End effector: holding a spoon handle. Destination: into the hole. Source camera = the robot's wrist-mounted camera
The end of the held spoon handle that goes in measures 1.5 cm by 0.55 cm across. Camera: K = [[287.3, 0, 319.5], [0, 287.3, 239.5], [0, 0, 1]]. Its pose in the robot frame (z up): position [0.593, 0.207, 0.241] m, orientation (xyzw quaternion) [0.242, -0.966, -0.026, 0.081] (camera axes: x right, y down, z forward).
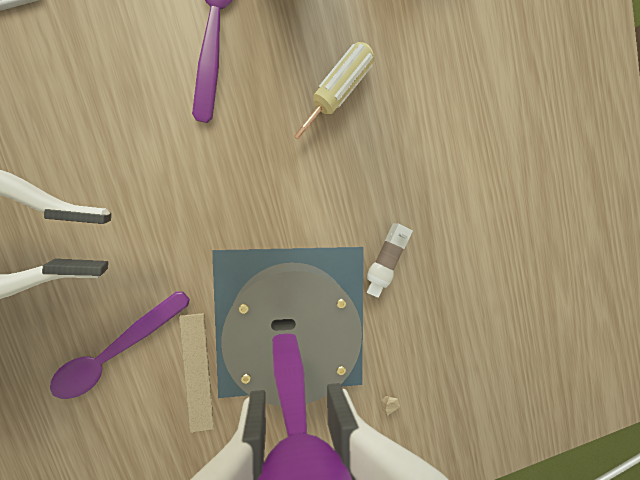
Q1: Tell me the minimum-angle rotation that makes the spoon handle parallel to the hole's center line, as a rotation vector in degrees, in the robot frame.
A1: [-1, 2, 0]

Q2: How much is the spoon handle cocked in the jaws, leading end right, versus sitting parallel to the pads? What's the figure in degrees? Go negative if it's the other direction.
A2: -2

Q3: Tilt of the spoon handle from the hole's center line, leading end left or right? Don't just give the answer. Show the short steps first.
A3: Leading end at (284, 336)
50 mm back along its center line: (290, 381)
If it were straight, that would be at (286, 381)
The difference has a component of 3.9 px right
At about 2.19 px/mm, that's 3.9 / 2.19 = 1.8 mm
Its tail end leans asin(1.8 / 50) = 2° that way, so its leading end points left
Answer: Left

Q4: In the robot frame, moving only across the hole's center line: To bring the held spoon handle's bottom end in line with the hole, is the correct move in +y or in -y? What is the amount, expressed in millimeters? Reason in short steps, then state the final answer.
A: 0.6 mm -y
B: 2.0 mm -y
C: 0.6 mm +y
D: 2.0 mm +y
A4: Move right ≈ -0.1 mm, along [-0.86, -0.51, 0.00]
Move away from the camera ≈ 2.3 mm, along [-0.51, 0.86, 0.00]
y: -0.1 × -0.51 + 2.3 × 0.86 = 2.0 mm
Answer: D

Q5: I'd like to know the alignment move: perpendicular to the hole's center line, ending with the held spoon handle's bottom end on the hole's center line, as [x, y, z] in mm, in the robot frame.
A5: [-1.1, 2.1, 0.0]
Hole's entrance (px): (283, 324)
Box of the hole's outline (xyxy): [270, 318, 295, 330]
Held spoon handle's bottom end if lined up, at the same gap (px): (284, 339)
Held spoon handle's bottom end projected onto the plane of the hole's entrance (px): (283, 321)
